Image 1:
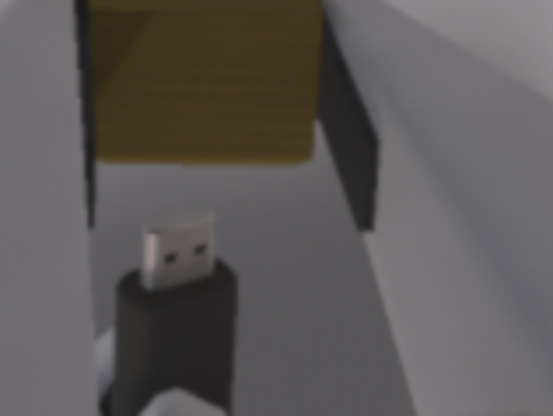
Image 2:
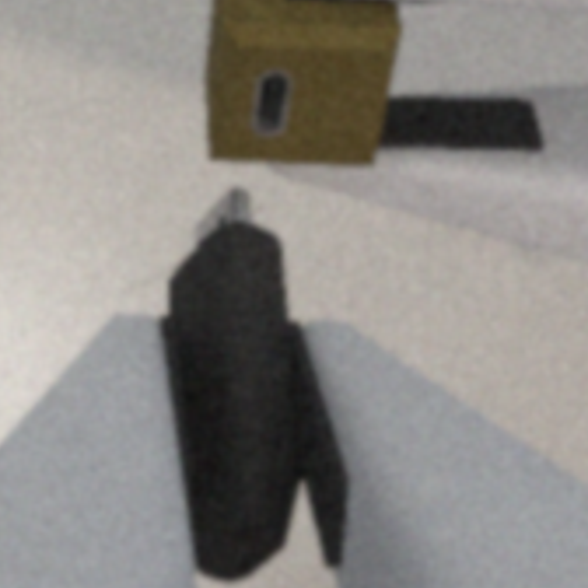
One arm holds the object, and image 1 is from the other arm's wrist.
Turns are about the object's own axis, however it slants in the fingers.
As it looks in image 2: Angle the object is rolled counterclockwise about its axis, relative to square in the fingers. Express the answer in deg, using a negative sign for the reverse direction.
-28
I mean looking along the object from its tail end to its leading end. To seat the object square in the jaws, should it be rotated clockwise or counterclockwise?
Counterclockwise
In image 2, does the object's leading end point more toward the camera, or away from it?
Away
